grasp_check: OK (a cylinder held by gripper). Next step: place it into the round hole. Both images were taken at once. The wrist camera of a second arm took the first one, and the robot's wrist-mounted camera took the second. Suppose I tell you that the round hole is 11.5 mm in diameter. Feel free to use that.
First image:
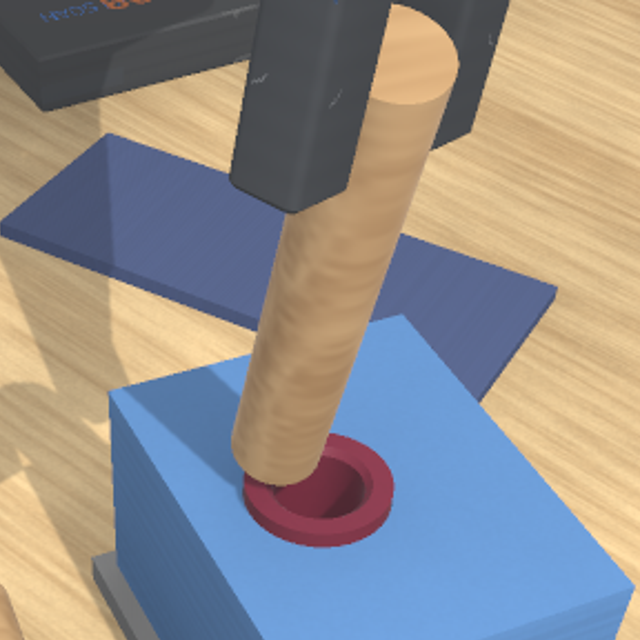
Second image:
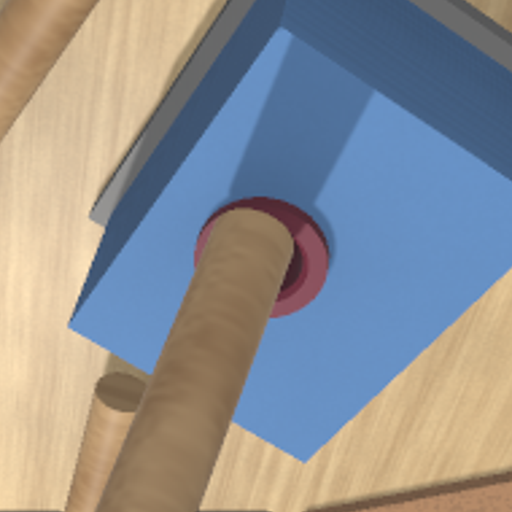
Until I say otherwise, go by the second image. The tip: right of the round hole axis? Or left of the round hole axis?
left
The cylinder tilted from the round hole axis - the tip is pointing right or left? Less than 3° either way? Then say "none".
right
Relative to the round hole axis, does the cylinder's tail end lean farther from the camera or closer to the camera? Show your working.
If it were straight, the cylinder would be seen about 34° from end-on
It's seen about 49° from end-on
Its tail end leans 49 - 34 = 15° farther from the camera, so its tip points closer to the camera
=> farther
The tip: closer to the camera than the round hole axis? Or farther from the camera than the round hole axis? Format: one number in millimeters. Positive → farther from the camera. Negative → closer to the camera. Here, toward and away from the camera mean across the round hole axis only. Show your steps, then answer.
The second image: tip at (253, 239), round hole at (260, 264)
The first image: tip at (276, 445), round hole at (319, 481)
Let g be the gap along the axis, d the offset away from the second image's camera, and s the offset to the right in the second image
s ≈ -1.6 mm
In the second image it looks -3.0 mm out along the axis: 0.57 g + 0.82 d + 0.01 s = -3.0
In the first image it looks 3.6 mm out along the axis: 0.75 g - 0.38 d + 0.54 s = 3.6
Solving: g = 3.0 mm, d = -5.8 mm
=> -5.8
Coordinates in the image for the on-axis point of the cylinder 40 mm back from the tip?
(155, 490)
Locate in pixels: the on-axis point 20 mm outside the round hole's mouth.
(241, 355)
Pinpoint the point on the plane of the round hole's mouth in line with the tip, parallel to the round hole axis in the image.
(256, 226)
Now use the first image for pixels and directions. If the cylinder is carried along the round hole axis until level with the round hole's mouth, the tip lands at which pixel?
(274, 465)
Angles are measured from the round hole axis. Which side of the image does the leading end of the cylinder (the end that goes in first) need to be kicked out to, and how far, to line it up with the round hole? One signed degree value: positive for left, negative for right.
-8°
